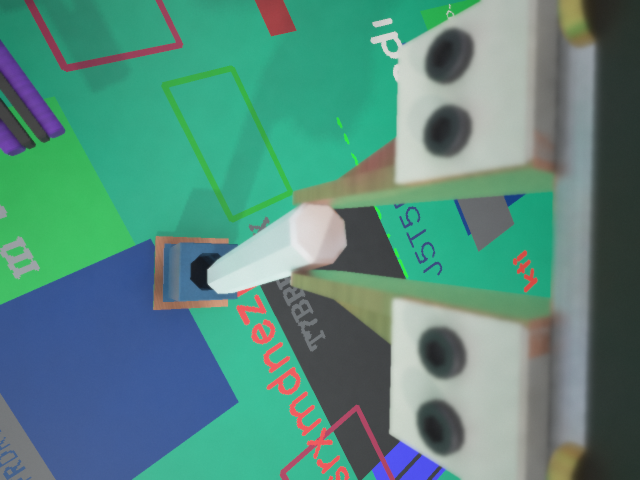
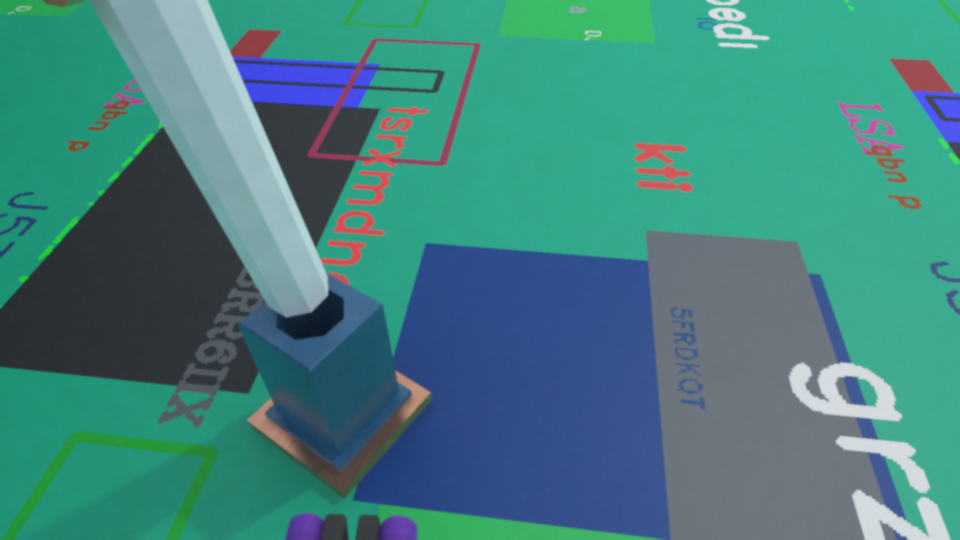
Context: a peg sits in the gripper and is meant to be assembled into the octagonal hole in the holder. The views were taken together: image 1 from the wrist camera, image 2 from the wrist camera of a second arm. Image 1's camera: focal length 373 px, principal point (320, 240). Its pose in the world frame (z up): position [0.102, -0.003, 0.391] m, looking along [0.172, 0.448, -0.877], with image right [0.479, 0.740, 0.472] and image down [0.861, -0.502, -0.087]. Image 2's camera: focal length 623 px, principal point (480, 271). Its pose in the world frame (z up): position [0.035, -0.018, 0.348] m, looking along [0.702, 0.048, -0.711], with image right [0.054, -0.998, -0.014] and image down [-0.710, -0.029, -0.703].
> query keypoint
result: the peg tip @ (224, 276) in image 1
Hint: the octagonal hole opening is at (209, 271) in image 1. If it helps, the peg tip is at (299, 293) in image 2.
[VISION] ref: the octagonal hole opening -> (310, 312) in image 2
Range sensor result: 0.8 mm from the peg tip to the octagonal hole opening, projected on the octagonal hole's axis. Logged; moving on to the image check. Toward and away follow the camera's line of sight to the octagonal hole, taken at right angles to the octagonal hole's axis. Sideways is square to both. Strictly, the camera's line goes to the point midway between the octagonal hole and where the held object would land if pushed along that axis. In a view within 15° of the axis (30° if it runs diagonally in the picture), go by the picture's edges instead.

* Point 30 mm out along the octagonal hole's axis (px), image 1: (232, 270)
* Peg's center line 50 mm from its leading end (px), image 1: (274, 253)
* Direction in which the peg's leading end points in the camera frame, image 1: [-0.47, 0.20, 0.86]
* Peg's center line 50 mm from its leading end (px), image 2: (192, 81)
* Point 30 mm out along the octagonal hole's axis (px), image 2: (273, 193)
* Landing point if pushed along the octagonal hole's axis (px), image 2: (300, 296)
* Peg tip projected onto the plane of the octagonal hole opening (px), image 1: (223, 276)

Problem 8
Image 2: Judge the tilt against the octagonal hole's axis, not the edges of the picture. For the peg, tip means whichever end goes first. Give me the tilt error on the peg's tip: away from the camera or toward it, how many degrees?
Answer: Away from the camera, 3°

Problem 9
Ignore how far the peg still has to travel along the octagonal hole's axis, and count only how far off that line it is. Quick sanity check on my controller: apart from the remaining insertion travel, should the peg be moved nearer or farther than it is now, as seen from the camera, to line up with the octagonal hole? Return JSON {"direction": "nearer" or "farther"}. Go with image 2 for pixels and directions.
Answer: {"direction": "nearer"}

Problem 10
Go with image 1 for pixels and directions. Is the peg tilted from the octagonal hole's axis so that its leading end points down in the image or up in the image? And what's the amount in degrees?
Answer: Down, 7°

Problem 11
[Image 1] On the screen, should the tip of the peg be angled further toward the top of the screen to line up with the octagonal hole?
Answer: Yes

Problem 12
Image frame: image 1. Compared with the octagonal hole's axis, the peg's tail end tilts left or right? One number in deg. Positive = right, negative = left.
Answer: 0
